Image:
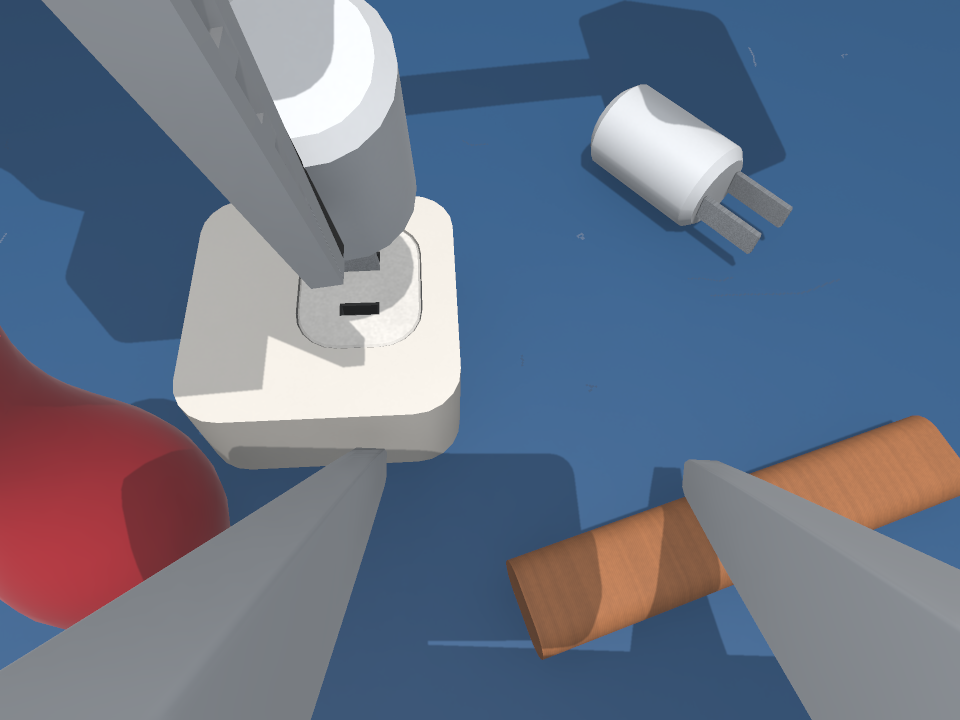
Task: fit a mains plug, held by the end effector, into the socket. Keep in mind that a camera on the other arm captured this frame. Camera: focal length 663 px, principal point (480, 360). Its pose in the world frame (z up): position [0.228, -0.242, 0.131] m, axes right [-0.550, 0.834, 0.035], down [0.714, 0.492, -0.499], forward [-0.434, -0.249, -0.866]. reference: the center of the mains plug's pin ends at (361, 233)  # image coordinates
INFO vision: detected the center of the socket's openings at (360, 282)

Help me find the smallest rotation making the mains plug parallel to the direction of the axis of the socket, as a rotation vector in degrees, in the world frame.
[10, -17, 0]

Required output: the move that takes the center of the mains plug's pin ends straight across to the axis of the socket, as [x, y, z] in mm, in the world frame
[0.7, -2.0, 0.0]

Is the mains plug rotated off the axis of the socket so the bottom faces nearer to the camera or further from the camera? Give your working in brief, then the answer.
If it were straight, the mains plug would be seen about 41° from end-on
It's seen about 23° from end-on
Its top leans 41 - 23 = 18° nearer to the camera, so its bottom points further from the camera
Final answer: Further

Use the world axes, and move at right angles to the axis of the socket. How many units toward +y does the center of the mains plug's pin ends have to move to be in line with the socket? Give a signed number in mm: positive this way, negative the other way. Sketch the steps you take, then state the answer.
Move to the right ≈ -1.9 mm, along [-0.73, 0.68, 0.00]
Move further from the camera ≈ 1.0 mm, along [-0.68, -0.73, 0.00]
y: -1.9 × 0.68 + 1.0 × -0.73 = -2.0 mm
Final answer: -2.0

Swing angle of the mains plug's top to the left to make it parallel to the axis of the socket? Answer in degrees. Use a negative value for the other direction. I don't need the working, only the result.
-5

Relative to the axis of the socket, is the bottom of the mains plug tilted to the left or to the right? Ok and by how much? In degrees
Right, 5 deg

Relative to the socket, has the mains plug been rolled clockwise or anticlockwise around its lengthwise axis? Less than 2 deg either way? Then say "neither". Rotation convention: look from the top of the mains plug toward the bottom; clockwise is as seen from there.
neither

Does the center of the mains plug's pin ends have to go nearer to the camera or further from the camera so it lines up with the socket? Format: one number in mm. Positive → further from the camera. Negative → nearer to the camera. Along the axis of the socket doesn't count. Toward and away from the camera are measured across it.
1.0

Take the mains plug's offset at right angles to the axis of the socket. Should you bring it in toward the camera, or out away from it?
Out away from it

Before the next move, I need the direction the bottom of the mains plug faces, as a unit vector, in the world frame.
[-0.28, -0.18, -0.94]

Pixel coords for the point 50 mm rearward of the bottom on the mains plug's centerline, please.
(289, 59)

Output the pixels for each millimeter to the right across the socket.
5.1

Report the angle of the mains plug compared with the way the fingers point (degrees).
21 deg

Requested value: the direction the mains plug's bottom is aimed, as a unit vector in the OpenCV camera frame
[-0.03, 0.18, 0.98]

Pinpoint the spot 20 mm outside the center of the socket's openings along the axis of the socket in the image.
(346, 213)

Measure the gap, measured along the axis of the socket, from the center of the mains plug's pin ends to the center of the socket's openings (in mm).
15.3 mm

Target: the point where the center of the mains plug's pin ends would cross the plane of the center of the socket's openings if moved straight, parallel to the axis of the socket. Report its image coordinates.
(370, 284)
